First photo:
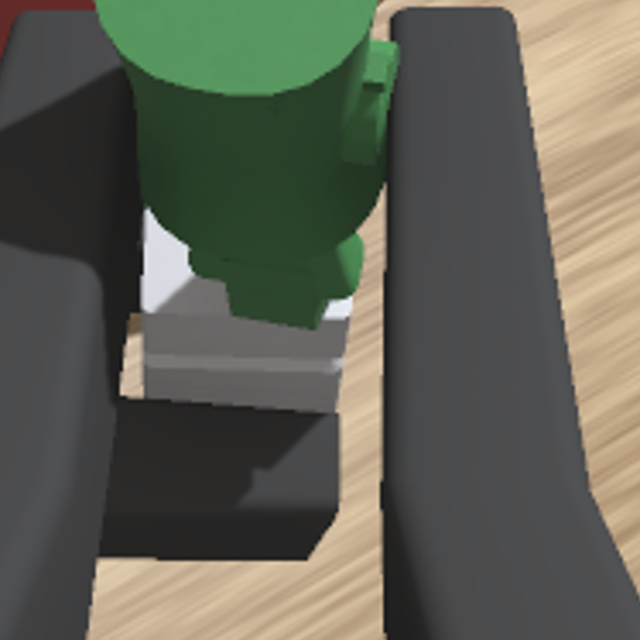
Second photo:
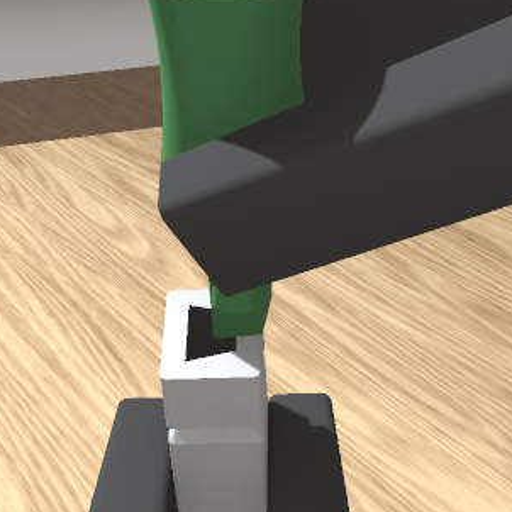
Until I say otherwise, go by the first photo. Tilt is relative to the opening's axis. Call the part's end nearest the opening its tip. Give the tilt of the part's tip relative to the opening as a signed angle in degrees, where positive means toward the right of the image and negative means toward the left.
+5°

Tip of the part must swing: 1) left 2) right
1

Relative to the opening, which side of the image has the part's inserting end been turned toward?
Right

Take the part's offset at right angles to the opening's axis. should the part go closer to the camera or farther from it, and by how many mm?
farther from the camera, 2.6 mm

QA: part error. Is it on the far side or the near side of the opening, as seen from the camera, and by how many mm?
Near side, 2.6 mm

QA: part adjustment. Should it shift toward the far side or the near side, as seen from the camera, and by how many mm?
Far side, 2.6 mm

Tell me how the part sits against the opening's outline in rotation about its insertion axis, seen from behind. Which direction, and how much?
Clockwise, 10 degrees

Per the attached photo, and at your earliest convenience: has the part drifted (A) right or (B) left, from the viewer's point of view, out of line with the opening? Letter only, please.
A
